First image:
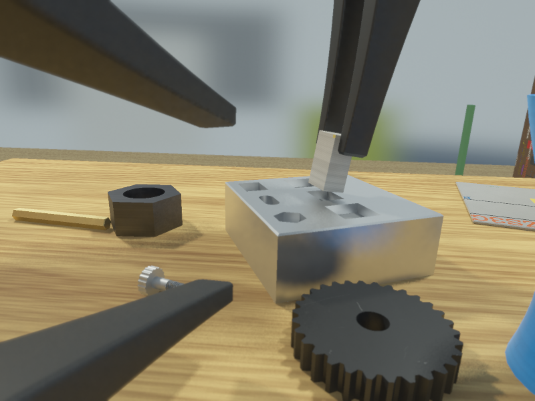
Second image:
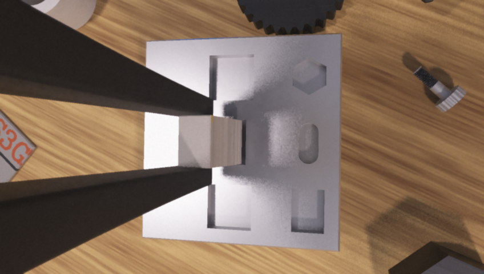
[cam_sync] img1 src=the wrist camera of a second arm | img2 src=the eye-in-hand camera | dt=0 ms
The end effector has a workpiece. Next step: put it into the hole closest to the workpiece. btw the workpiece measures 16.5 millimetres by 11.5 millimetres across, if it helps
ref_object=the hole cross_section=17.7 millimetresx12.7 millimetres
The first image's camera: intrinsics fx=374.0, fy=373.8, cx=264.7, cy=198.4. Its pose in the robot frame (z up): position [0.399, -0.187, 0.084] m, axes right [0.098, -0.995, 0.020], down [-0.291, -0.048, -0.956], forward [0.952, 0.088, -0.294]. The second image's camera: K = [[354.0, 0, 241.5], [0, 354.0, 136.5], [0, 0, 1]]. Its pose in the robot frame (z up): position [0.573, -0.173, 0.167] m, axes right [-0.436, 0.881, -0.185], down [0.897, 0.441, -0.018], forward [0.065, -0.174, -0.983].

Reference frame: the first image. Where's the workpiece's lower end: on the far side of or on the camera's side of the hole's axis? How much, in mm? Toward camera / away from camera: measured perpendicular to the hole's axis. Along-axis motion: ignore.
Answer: Camera's side, 0.1 mm

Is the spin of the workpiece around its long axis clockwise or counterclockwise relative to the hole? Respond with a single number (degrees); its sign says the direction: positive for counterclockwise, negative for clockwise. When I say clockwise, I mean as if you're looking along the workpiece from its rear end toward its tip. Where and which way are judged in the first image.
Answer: 0

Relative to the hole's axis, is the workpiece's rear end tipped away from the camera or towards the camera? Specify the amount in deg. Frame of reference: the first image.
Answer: Away, 5°

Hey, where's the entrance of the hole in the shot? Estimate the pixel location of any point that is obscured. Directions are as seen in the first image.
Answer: [324, 195]

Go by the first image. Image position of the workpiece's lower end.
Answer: [325, 187]

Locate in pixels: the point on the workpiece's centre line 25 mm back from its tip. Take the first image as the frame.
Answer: [336, 139]

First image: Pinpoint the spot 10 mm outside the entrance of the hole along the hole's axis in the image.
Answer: [326, 176]

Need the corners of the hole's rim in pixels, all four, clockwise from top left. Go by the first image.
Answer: [306, 191], [327, 189], [344, 198], [321, 201]

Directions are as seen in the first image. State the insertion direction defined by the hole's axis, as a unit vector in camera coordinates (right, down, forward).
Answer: [-0.02, 0.96, 0.29]

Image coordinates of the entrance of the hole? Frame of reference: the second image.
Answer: [230, 142]

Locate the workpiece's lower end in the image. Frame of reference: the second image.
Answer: [227, 142]

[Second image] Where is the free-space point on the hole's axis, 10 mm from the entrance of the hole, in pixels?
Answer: [224, 142]

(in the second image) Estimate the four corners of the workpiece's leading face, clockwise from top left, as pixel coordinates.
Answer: [214, 120], [242, 120], [241, 163], [214, 162]

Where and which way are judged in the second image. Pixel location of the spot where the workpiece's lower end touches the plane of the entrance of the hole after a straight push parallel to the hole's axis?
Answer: [230, 142]

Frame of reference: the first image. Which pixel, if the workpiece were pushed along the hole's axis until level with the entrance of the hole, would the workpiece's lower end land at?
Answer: [324, 195]
